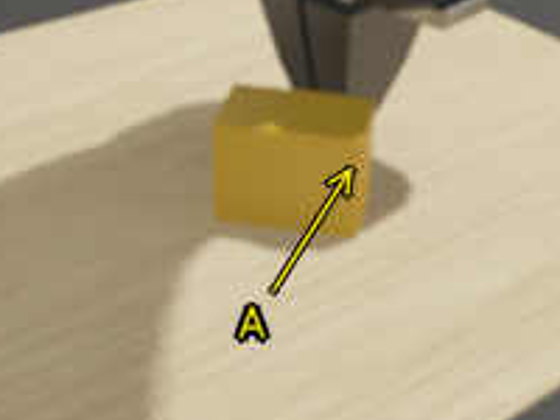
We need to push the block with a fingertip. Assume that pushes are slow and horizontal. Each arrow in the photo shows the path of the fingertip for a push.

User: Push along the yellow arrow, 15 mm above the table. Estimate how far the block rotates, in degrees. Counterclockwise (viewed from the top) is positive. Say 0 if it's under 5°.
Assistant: 51
